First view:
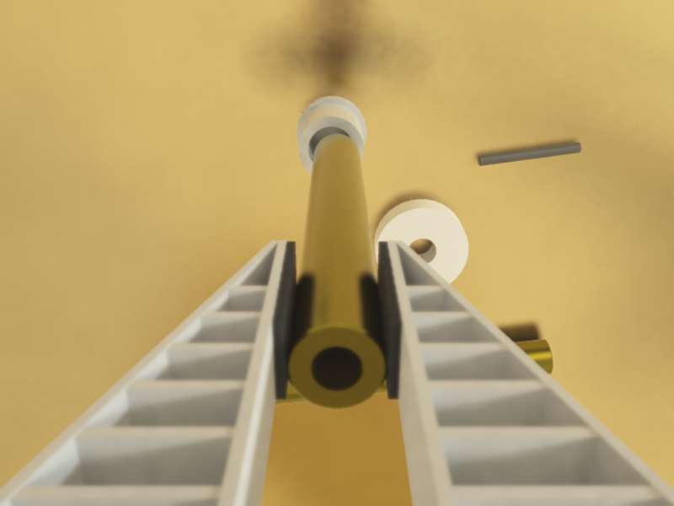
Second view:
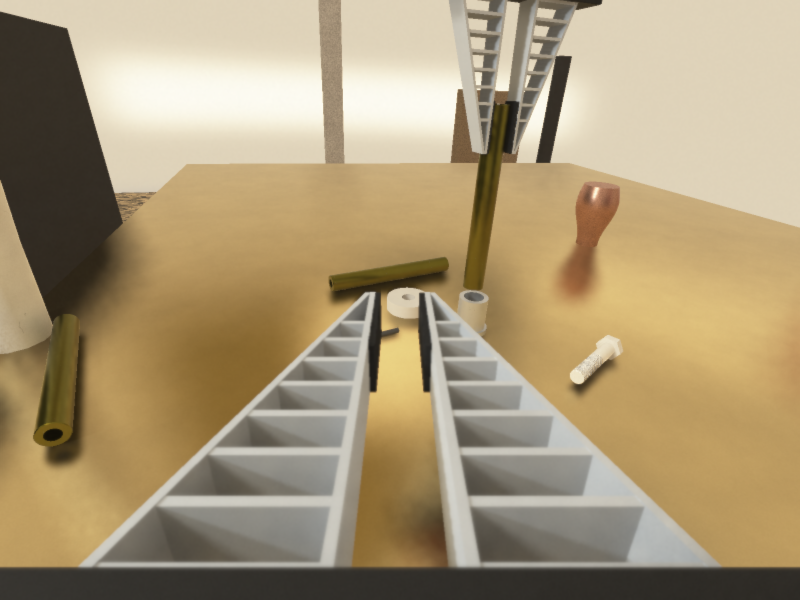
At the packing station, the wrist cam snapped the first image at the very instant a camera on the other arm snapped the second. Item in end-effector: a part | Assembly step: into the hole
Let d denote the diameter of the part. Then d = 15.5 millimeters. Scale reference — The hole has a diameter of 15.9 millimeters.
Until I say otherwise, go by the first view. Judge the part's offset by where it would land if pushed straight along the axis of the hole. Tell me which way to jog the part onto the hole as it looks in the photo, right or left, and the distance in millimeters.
Left, 2 millimeters
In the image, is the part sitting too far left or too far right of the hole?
Right
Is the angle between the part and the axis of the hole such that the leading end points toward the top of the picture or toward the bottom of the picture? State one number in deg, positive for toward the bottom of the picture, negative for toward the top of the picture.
0
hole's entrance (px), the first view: (331, 149)
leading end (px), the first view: (337, 156)
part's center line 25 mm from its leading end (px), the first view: (337, 177)
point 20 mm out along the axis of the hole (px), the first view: (330, 164)
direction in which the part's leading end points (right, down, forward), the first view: [0.00, -0.39, 0.92]
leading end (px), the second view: (473, 286)
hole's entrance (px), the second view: (473, 296)
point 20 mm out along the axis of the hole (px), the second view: (477, 273)
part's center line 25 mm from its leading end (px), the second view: (477, 256)
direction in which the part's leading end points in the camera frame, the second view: [-0.04, 0.88, 0.47]
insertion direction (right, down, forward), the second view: [-0.04, 0.88, 0.47]
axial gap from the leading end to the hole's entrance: 9 mm
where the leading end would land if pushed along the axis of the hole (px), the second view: (471, 296)
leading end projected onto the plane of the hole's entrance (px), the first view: (337, 150)
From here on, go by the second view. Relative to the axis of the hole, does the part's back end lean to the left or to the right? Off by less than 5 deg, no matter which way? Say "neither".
neither
